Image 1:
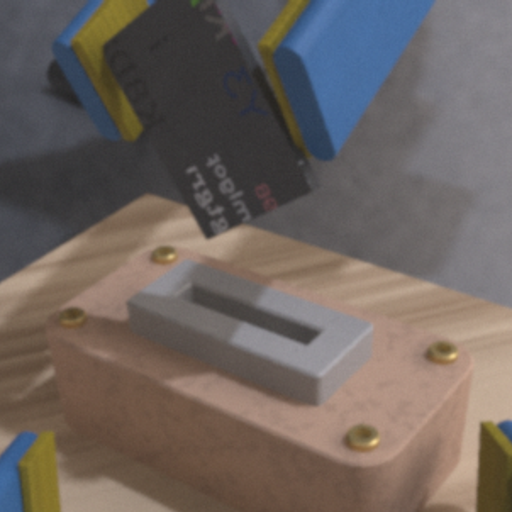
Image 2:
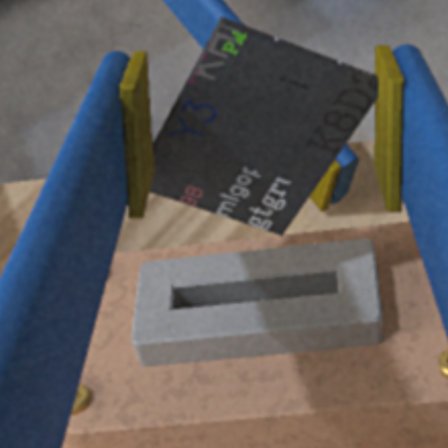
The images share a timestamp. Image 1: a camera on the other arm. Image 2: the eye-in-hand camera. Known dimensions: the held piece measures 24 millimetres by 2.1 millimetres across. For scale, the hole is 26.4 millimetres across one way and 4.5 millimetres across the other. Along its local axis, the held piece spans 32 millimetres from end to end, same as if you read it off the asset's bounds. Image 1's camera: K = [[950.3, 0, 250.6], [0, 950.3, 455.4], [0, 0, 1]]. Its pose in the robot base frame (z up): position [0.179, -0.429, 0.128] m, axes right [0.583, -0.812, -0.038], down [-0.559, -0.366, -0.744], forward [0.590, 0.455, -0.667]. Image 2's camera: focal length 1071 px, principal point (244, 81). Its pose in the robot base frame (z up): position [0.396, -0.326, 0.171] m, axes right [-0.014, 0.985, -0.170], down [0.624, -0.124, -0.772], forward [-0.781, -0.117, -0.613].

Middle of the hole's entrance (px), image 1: (246, 311)
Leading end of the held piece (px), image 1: (260, 214)
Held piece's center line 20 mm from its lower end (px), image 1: (192, 88)
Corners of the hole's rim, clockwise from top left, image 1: (175, 294), (191, 282), (322, 329), (306, 343)
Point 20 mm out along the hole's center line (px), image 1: (241, 198)
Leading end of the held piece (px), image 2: (208, 207)
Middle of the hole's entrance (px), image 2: (254, 288)
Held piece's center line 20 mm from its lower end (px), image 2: (266, 114)
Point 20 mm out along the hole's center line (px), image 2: (232, 199)
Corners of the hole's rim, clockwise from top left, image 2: (174, 286), (336, 269), (338, 291), (172, 308)
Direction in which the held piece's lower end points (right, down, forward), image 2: [-0.41, 0.71, 0.57]
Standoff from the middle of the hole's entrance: 19 mm
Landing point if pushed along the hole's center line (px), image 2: (231, 289)
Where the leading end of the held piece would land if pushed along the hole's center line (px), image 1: (264, 319)
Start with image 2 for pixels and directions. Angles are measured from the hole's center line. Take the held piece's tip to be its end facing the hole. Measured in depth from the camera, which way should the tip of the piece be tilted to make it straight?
Toward the camera
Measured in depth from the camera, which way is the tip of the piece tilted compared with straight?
Away from the camera
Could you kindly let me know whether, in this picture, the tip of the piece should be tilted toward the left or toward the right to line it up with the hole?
The tip should be tilted toward the right.
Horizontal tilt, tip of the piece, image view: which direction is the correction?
Right
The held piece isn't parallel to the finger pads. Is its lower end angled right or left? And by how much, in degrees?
26 degrees left
